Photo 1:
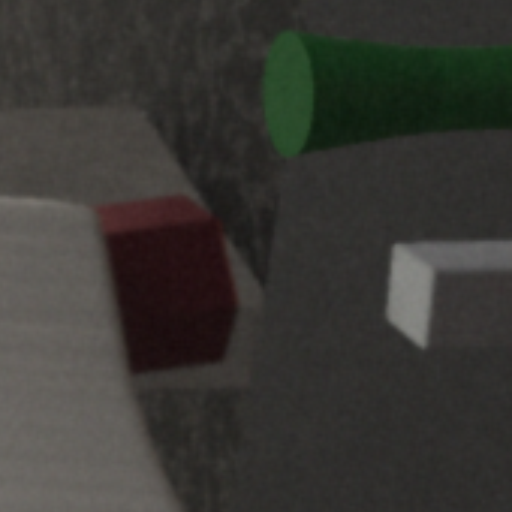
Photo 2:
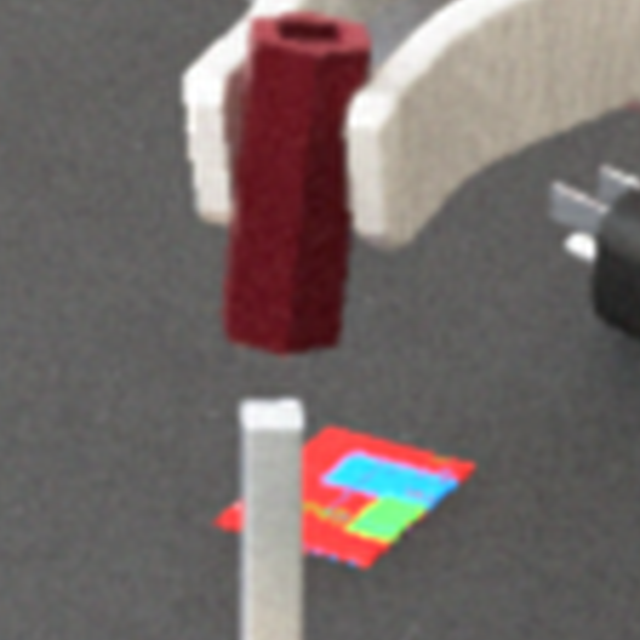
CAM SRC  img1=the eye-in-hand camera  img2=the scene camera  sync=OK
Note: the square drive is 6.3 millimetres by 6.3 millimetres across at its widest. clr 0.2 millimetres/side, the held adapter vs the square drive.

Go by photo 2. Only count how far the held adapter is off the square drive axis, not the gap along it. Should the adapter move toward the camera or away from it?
away
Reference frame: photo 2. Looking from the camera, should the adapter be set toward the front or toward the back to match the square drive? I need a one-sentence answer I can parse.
It should be set toward the back.
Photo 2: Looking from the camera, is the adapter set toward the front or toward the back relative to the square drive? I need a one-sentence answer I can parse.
It is set toward the front.
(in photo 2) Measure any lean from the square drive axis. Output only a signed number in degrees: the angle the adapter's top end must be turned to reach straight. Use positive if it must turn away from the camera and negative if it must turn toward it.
-3
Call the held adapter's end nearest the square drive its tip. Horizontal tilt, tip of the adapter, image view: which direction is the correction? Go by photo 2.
Right
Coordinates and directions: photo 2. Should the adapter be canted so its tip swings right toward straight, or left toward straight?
Right
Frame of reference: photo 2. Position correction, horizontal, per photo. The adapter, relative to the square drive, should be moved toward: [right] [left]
Left
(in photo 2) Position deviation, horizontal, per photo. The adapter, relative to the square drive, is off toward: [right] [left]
Right
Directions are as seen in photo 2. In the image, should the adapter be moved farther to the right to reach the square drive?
No
